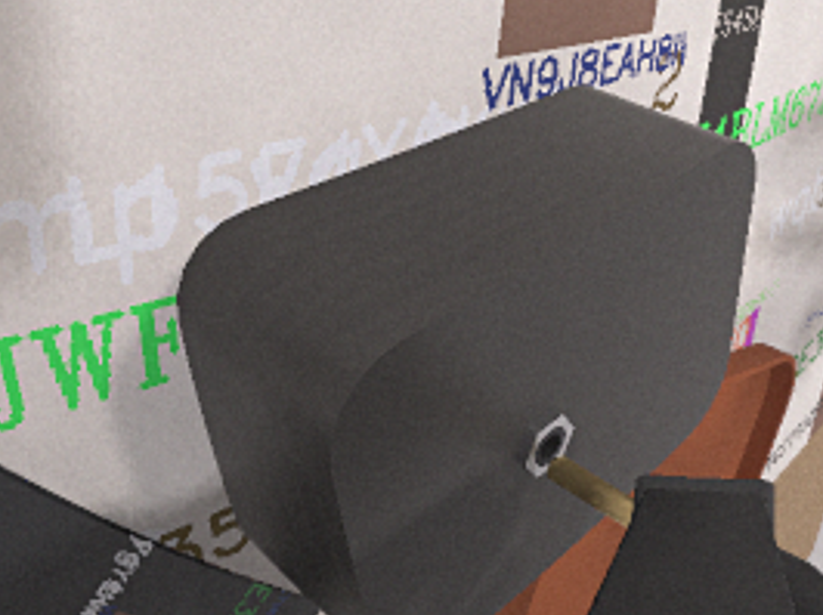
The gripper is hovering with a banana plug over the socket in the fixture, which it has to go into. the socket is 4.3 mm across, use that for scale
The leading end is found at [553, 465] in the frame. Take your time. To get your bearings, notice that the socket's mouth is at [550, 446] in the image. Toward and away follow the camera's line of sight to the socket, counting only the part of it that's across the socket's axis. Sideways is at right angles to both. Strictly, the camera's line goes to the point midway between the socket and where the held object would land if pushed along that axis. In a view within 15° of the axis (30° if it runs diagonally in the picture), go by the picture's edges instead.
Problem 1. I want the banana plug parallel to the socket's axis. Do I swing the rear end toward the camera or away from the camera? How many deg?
away, 1°
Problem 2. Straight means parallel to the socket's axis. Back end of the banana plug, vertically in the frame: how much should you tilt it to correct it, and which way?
2°, up
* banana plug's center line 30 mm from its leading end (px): [744, 576]
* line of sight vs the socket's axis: 64°
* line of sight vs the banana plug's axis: 64°
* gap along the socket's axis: 1.4 mm
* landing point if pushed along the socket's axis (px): [545, 460]
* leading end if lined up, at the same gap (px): [558, 451]
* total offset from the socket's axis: 2.3 mm
